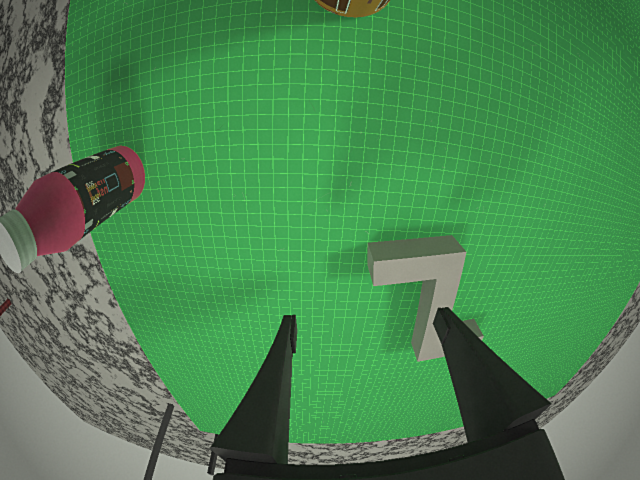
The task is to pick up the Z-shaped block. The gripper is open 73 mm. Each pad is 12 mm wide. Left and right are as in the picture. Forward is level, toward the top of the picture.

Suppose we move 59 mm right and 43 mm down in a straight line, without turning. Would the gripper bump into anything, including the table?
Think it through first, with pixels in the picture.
Path of the gripper's tip: [368, 320] to [442, 270]
Height above the table: 79 mm to 36 mm
Nothing is in the way.
Answer: No.
